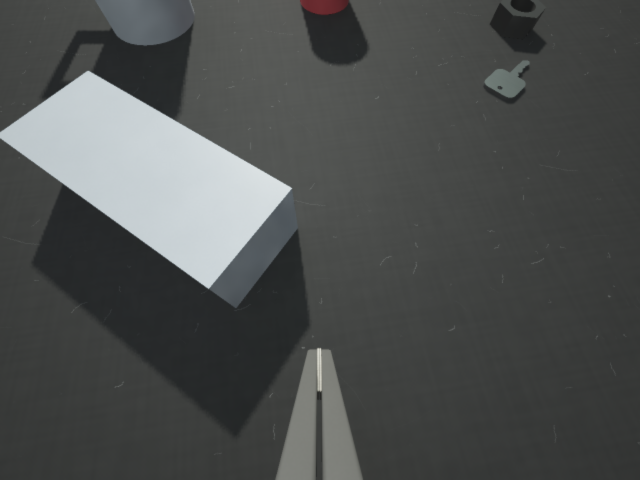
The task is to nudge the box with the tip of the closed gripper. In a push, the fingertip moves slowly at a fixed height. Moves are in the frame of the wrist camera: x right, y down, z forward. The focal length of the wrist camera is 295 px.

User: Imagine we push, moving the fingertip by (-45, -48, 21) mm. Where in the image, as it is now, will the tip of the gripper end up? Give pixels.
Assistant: (225, 235)

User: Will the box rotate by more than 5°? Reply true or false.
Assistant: false
